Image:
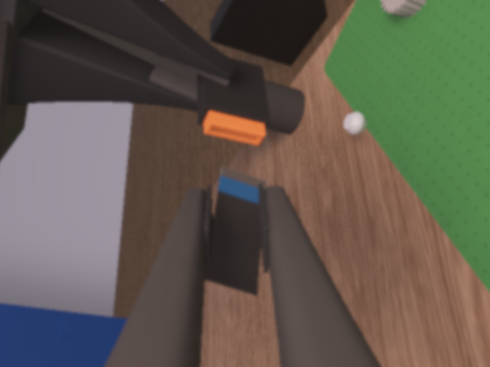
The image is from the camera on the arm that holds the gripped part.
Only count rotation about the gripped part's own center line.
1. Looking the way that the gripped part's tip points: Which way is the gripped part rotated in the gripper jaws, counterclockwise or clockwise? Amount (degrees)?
clockwise, 22 degrees
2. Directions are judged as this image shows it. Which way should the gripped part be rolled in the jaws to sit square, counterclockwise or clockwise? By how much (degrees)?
counterclockwise, 22 degrees
